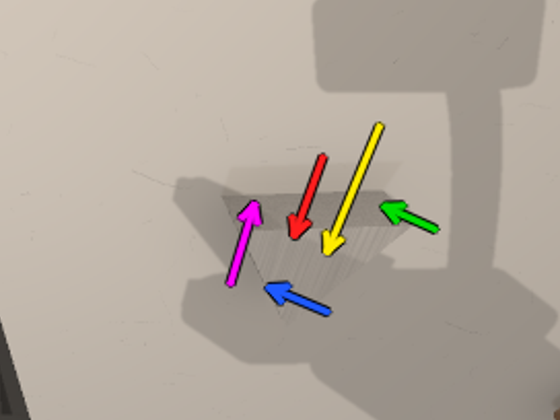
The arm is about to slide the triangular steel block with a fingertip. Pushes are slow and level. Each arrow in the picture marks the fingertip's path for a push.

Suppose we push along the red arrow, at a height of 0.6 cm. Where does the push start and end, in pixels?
From (323, 157) to (294, 235)

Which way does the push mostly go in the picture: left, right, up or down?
down

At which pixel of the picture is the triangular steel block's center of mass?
(300, 245)

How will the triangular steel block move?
It slides along with almost no turn.
